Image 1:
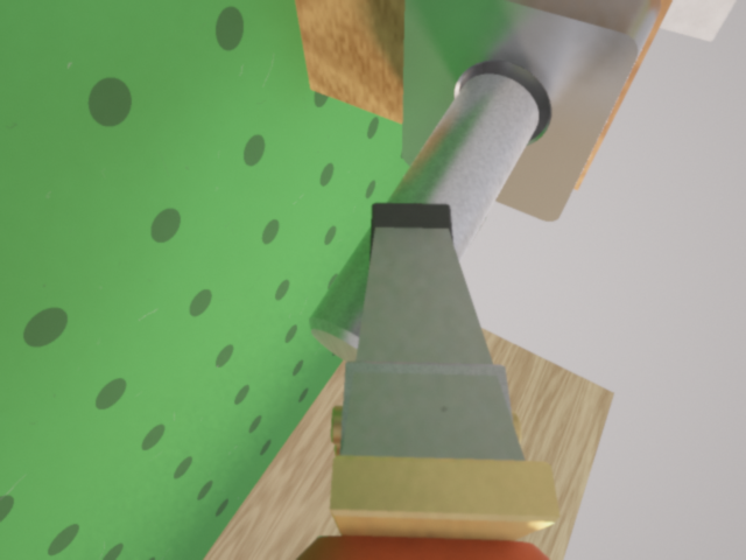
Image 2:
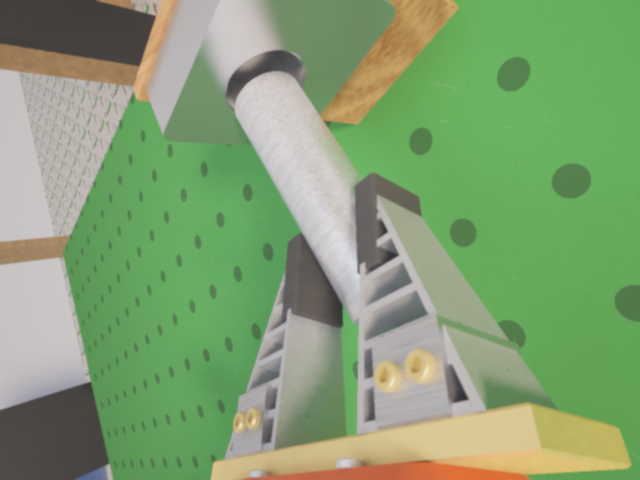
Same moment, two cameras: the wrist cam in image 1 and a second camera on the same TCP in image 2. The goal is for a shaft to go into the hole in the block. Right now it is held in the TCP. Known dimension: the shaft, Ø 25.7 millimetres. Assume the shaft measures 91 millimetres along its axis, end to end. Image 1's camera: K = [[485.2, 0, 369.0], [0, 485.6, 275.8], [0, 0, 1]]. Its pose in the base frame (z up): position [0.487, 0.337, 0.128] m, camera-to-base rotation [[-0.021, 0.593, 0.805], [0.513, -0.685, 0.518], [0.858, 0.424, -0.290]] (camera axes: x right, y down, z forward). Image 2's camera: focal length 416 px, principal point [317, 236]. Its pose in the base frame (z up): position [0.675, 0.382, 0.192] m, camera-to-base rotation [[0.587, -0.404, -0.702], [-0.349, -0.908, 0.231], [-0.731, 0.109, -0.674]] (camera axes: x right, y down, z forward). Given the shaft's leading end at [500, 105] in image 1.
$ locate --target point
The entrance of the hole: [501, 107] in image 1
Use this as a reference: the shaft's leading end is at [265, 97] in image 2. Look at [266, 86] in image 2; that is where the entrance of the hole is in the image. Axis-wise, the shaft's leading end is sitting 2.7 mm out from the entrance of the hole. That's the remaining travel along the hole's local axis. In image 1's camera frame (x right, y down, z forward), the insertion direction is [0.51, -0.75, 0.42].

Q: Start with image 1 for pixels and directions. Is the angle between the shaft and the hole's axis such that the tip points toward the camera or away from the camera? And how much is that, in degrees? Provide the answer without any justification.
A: 5° toward
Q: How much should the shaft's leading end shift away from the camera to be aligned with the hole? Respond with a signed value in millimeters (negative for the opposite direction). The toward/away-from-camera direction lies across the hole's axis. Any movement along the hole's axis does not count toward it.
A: 3
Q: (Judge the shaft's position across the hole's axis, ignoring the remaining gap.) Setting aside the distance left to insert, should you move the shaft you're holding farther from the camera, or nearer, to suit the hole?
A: Farther
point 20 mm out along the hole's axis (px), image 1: [474, 147]
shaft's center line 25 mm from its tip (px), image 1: [464, 163]
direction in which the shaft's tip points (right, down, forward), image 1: [0.51, -0.79, 0.34]
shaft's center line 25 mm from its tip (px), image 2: [295, 145]
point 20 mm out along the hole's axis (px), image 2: [288, 127]
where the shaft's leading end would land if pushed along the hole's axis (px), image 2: [262, 91]
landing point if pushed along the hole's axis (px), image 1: [503, 100]
